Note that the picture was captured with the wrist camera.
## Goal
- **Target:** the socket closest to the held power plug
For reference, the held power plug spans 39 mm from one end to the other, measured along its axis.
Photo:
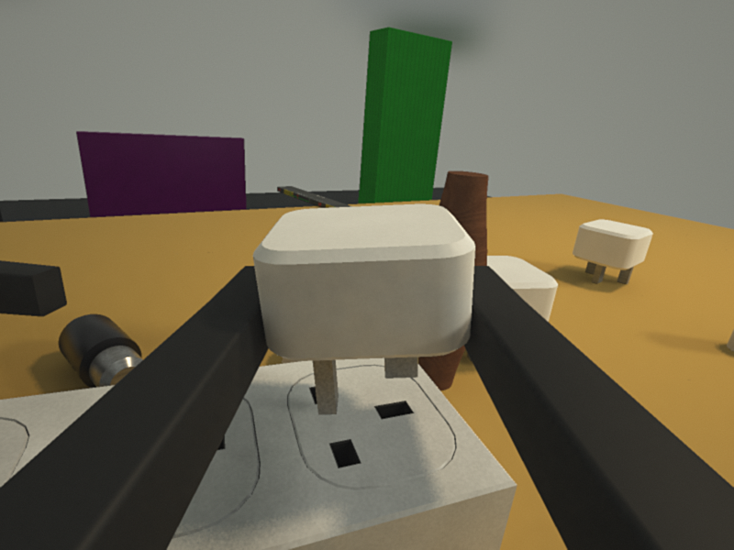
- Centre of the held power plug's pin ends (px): [370, 375]
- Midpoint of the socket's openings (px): [367, 414]
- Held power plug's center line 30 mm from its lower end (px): [365, 262]
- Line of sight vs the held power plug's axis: 54 degrees
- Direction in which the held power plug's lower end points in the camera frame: [0.04, 0.93, 0.38]
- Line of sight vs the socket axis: 51 degrees
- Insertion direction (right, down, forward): [-0.07, 0.93, 0.36]
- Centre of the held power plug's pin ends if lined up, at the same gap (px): [371, 375]
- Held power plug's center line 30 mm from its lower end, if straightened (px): [381, 261]
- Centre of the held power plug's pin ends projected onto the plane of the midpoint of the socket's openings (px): [367, 414]

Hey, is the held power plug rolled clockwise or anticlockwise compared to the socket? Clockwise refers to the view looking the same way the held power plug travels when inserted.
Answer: Clockwise

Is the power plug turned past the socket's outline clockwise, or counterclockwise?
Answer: clockwise

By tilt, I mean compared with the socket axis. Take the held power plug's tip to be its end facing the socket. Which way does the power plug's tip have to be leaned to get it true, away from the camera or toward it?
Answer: Toward

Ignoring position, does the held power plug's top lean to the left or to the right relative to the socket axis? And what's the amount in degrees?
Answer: Left, 7 degrees

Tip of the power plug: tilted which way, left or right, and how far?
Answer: 7° to the right
